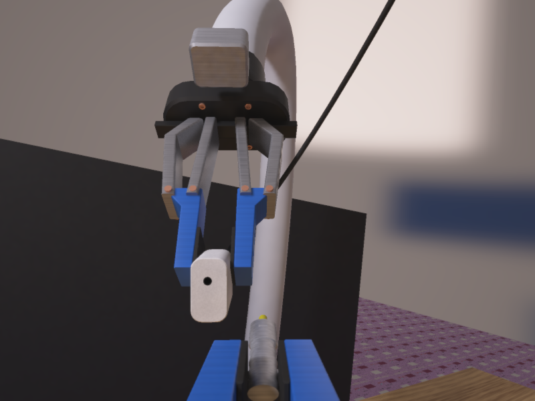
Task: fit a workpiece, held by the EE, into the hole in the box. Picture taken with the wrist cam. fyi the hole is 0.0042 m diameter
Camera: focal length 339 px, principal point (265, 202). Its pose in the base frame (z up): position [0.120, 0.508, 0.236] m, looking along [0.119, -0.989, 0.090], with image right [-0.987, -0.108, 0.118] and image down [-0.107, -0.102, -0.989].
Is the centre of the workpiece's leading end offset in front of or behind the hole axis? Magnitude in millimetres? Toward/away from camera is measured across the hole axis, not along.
10.6 mm behind
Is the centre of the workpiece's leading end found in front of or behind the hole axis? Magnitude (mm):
10.6 mm behind
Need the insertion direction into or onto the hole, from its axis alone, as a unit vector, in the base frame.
[0.14, -0.99, 0.08]
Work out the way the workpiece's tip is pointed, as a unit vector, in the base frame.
[0.13, -0.98, 0.12]
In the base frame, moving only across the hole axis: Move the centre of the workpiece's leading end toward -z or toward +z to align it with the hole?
+z
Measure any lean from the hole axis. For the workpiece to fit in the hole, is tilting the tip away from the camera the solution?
Yes
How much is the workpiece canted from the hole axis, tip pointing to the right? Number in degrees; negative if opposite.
0.4
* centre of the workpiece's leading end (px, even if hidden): (263, 317)
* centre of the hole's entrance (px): (207, 281)
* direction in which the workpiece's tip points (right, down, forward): [-0.01, -0.03, 1.00]
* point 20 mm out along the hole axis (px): (200, 292)
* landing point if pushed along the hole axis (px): (263, 316)
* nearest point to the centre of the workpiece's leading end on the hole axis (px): (206, 282)
